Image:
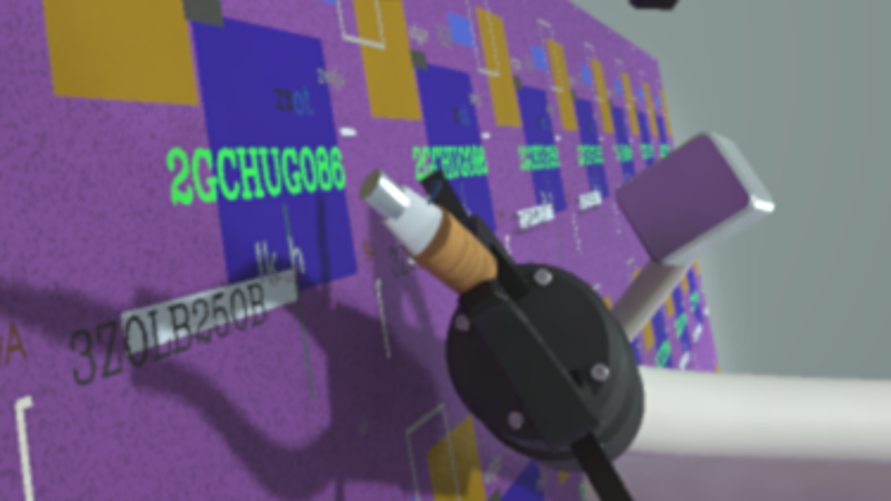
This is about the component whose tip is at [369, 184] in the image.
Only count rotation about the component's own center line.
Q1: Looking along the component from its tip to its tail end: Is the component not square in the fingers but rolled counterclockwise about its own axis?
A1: Yes

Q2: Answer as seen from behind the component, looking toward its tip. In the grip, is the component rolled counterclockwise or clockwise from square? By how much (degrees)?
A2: Clockwise, 28.7°
